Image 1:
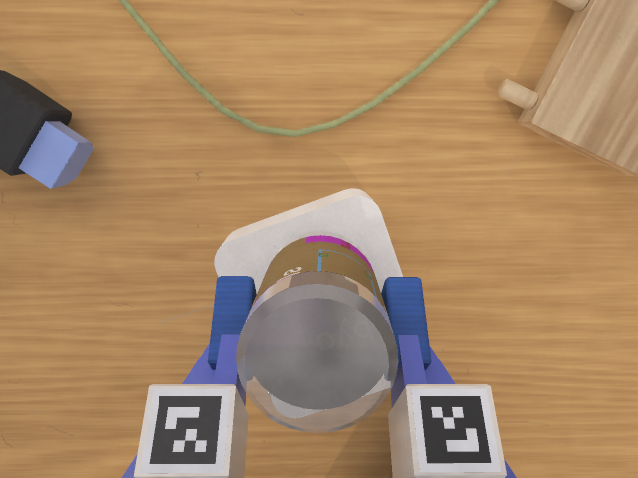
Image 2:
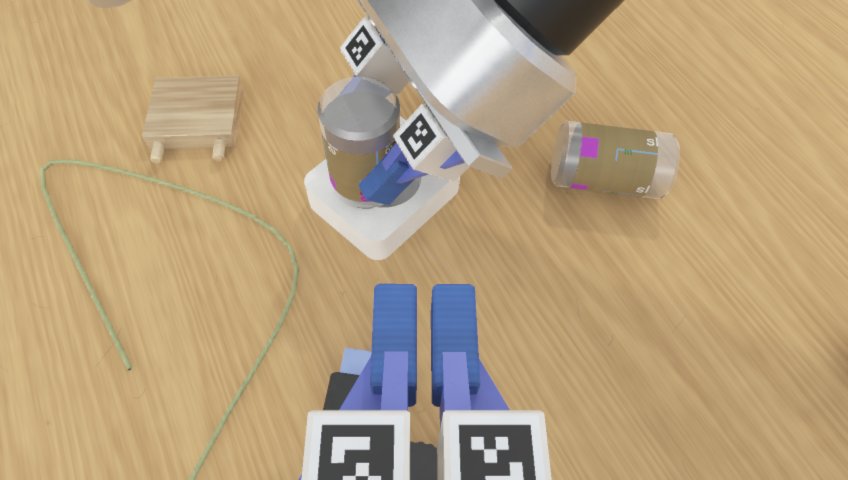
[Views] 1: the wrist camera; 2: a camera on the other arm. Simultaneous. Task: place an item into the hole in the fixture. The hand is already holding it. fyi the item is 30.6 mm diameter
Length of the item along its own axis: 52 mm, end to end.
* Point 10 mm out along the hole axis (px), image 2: x=383, y=162
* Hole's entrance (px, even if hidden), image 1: x=318, y=310
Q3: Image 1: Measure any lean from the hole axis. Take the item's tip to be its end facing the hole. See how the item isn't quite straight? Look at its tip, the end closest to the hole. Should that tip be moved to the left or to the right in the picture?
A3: Left
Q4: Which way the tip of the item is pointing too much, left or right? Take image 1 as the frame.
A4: It points too much to the right.
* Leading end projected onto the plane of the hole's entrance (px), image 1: x=320, y=281
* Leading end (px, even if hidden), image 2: x=365, y=182
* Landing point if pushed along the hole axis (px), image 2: x=365, y=182
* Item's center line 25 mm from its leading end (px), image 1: x=319, y=313
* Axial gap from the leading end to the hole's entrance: 0.6 mm
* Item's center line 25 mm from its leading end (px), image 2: x=362, y=147
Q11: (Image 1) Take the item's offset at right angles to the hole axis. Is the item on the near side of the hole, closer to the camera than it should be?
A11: Yes
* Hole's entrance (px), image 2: x=384, y=176
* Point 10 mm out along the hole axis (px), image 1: x=319, y=324
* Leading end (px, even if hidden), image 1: x=320, y=282
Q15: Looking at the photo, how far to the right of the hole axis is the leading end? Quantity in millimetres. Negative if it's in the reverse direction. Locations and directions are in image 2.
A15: -8.6
